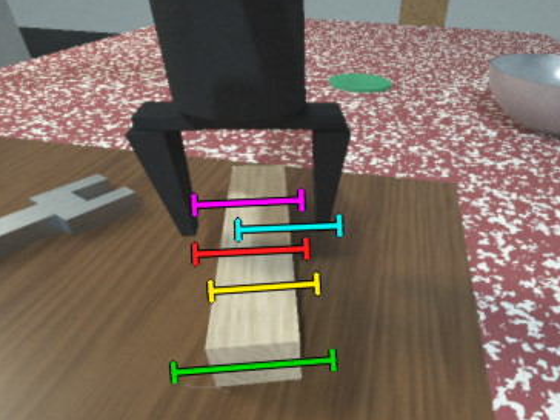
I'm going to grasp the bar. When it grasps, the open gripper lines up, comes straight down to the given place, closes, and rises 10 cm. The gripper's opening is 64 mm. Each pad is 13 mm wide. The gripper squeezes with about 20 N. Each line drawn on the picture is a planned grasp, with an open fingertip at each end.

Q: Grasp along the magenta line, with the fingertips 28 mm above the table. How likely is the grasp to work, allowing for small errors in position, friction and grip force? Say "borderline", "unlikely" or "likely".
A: unlikely
